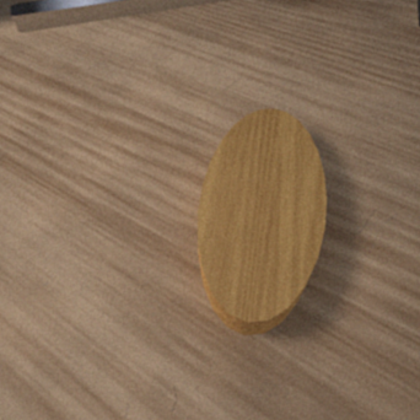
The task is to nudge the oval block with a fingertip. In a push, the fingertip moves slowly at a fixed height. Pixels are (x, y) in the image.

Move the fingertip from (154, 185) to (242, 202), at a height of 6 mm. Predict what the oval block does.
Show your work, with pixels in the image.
In the image, it goes mostly right.
The center of mass is at (261, 201).
The push's line passes through the center of mass.
Pushing right, through the center of mass, slides it with almost no turn.
Answer: It slides along with almost no turn.
